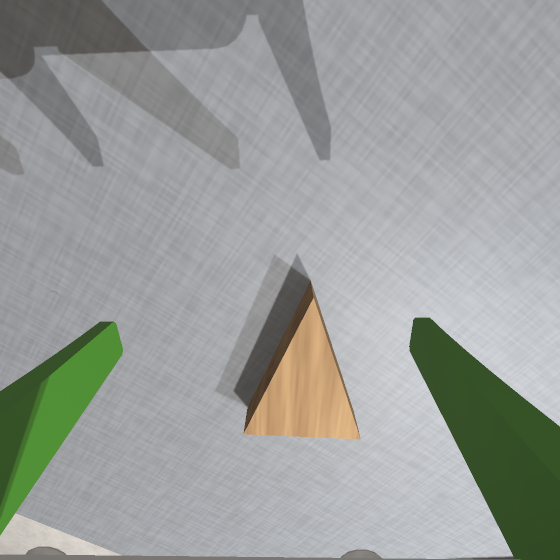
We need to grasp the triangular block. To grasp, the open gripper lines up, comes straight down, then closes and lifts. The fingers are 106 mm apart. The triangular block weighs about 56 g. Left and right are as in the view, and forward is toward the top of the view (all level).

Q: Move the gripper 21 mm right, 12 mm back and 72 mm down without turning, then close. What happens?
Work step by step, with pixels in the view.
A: Open fingertips: [218, 287] and [400, 284]
Their height above the table: 7 mm
Way in: clear.
The fingers overlap it by 17 mm from their tips.
Width at the pads: 6 mm
Once gripped, the pads press on it about 20° from head-on.
Weight: about 56 g
Center of mass: [304, 383], 64 mm horizontally from the middle of where it's gripped
The pads can hold that.
Answer: It's held firmly, and lifts cleanly.

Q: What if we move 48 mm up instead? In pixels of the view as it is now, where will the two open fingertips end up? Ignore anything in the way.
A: [21, 452] and [490, 452]

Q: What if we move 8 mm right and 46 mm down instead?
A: [180, 286] and [395, 282]

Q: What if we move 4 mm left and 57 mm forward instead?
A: [69, 174] and [429, 164]

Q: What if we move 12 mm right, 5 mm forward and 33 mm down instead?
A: [179, 287] and [414, 283]

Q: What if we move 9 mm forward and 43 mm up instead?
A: [24, 404] and [485, 402]

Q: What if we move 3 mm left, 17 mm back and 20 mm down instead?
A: [141, 342] and [381, 340]
